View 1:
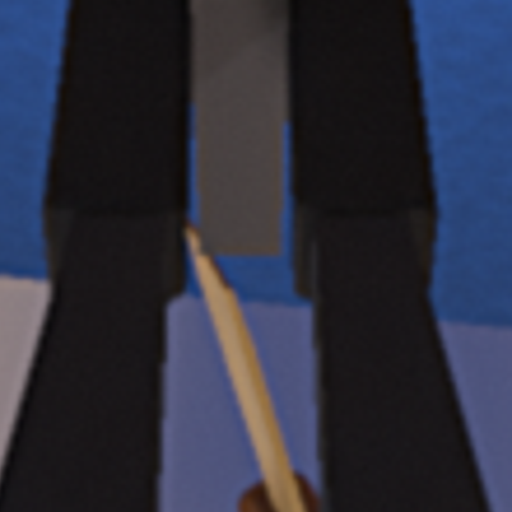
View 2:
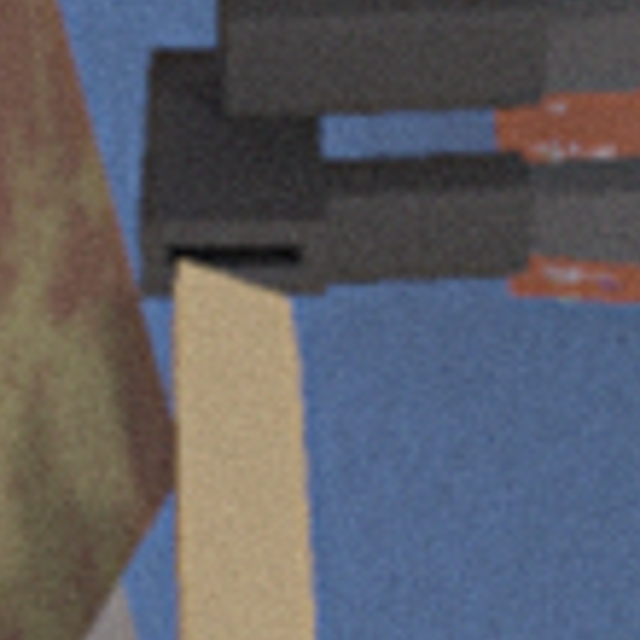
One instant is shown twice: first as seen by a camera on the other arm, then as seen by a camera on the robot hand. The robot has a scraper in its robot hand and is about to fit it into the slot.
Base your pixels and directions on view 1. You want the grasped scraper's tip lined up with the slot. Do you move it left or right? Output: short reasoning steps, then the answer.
Tip at [207, 253], slot at [239, 180]
Gap along the axis ≈ 10.0 mm
Pushed straight in, it lands at [206, 181]
Its miss has a component of 33.7 px left
Scale that way ≈ 11.34 px/mm
Offset = 33.7 / 11.34 = 3.0 mm
Answer: right
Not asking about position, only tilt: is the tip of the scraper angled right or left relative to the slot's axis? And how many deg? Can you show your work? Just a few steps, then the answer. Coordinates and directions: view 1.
Tip at [207, 253]
30 mm back along its center line: [266, 439]
If it were straight, that would be at [211, 437]
The difference has a component of 55.0 px right
At about 9.64 px/mm, that's 55.0 / 9.64 = 5.7 mm
Its back end leans asin(5.7 / 30) = 11° that way, so its tip points left
Answer: left, 11°
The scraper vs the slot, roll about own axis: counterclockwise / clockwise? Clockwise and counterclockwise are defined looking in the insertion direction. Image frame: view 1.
clockwise
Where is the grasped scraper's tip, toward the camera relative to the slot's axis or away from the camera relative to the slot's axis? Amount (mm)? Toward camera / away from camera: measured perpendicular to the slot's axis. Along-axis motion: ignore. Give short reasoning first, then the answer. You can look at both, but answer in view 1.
View 1: tip at [207, 253], slot at [239, 180]
View 2: tip at [233, 282], slot at [233, 260]
Let g be the gap along the axis, d the offset away from view 1's camera, and s the offset to the right in view 1
s ≈ -3.0 mm
In view 1 it looks 6.7 mm out along the axis: 0.66 g - 0.75 d - 0.01 s = 6.7
In view 2 it looks 0.0 mm across the axis (right is positive): -1.0 d + 0.01 s = 0.0
Solving: g = 10.1 mm, d = 0.0 mm
Answer: 0.0 mm
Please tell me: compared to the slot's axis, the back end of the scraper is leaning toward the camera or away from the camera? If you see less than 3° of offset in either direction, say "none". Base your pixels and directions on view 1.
none
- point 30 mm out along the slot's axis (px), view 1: [239, 380]
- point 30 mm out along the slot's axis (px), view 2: [232, 440]
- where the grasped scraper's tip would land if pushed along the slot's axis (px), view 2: [233, 227]
